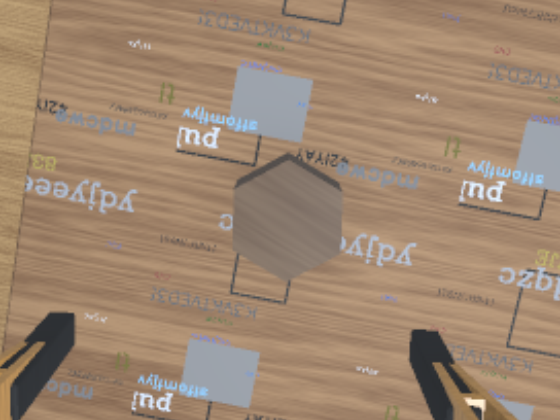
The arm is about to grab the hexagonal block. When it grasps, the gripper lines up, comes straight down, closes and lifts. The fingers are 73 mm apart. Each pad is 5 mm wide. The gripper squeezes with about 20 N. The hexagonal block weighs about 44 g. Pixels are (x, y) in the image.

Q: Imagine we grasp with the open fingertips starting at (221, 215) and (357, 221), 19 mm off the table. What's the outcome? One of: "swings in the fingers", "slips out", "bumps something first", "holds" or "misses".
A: holds
